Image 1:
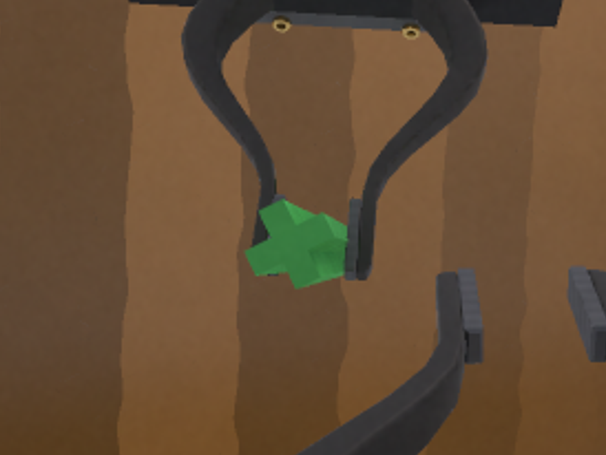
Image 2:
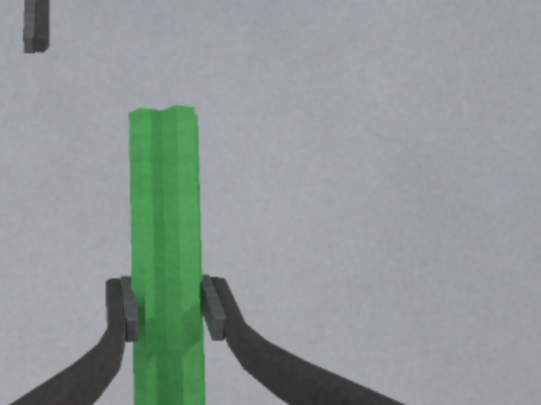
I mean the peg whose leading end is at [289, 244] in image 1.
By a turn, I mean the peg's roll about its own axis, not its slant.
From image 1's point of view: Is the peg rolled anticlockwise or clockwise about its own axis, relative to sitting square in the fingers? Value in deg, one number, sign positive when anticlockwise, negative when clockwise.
29

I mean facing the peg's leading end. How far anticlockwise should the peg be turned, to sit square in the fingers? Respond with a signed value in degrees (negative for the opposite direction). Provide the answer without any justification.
-29
